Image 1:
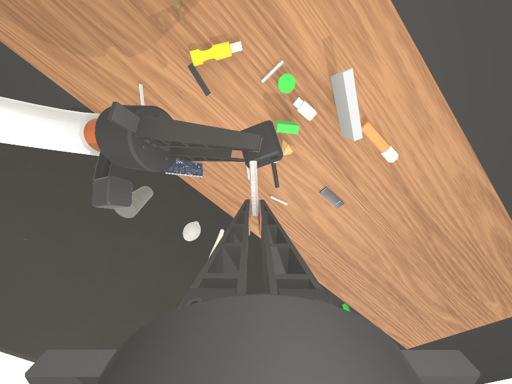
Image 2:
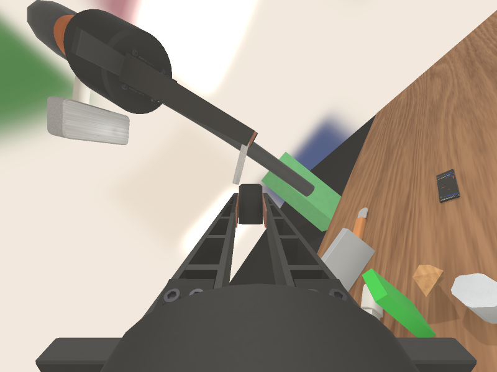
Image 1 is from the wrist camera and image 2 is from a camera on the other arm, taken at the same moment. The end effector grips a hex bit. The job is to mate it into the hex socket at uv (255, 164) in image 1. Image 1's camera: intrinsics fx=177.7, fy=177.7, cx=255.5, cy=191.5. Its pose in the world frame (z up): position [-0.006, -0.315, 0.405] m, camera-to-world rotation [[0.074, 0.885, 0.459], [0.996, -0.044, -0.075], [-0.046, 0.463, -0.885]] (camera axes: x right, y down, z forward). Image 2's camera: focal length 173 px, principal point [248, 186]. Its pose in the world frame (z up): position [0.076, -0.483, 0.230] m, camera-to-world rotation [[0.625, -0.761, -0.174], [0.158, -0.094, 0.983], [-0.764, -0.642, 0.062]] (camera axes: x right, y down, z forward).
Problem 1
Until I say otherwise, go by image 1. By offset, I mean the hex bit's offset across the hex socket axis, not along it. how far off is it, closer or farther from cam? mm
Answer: closer, 11.5 mm
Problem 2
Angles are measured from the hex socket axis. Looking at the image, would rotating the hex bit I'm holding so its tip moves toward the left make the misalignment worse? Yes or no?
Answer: No
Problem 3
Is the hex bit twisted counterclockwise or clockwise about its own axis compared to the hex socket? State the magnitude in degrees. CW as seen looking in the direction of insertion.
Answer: Unclear from this view: somewhere between 17° clockwise and 16° counterclockwise. I'd look again from closer, or from another side.
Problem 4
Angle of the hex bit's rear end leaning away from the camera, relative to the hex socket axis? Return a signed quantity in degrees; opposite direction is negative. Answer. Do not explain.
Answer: 17
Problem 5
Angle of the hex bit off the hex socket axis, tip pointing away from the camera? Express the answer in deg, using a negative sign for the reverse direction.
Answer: -17
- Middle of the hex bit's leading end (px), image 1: [253, 160]
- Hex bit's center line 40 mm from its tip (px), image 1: [254, 205]
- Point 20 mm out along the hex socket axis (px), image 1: [261, 183]
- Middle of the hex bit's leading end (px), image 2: [235, 183]
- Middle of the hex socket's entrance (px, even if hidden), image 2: [248, 184]
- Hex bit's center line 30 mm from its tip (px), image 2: [243, 151]
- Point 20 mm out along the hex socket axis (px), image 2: [248, 163]
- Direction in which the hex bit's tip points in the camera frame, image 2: [-0.25, 0.96, 0.14]
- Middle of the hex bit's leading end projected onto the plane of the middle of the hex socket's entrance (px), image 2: [235, 184]
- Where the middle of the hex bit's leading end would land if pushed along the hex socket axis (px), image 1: [252, 159]
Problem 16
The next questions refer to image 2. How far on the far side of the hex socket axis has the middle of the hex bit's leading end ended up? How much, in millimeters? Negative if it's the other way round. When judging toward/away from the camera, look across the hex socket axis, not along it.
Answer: 0.5
